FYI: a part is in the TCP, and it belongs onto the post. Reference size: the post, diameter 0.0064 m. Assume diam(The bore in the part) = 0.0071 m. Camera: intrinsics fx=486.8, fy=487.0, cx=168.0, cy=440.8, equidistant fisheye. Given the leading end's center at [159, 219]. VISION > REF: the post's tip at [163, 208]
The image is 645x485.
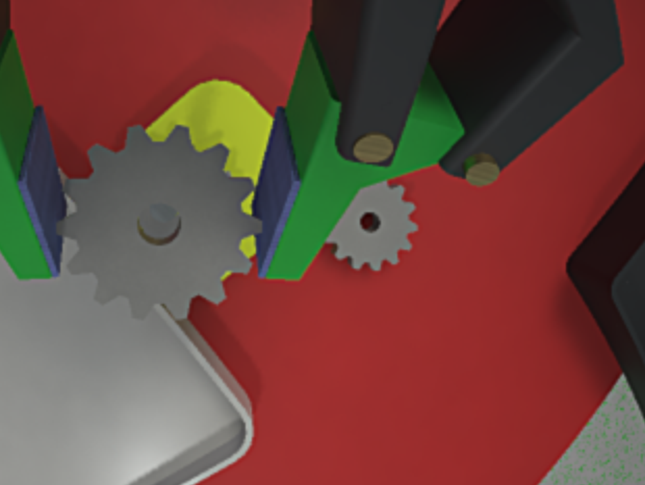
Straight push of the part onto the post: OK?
No. Tilt the part's back end 8° left, pivoting on its leading end. Shift the part 2 mm left. Then guide it straight on.

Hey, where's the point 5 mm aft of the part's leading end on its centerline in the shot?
[159, 222]

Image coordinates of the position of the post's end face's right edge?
[177, 209]

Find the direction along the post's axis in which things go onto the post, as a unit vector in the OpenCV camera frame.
[0.12, -0.54, 0.83]

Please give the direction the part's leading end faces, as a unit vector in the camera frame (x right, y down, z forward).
[-0.02, -0.53, 0.85]

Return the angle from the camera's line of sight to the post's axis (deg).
9°

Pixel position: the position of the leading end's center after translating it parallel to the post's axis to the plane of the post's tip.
[174, 207]
